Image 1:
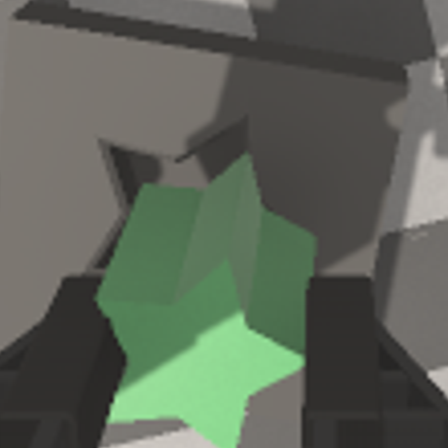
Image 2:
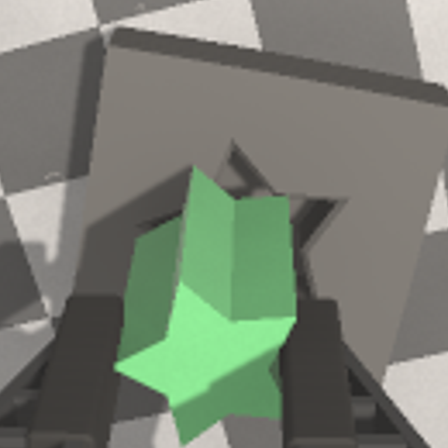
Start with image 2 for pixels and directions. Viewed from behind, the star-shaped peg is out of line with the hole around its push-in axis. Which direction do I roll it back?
Clockwise
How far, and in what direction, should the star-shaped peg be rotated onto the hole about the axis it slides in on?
10 degrees clockwise
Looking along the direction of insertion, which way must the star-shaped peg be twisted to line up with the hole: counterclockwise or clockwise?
clockwise
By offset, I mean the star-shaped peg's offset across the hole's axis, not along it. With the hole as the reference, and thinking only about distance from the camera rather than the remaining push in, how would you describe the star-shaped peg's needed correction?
Further from the camera
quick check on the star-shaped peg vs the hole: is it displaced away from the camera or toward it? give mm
toward the camera, 1.2 mm
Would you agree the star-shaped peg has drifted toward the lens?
Yes
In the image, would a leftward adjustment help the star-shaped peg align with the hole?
No
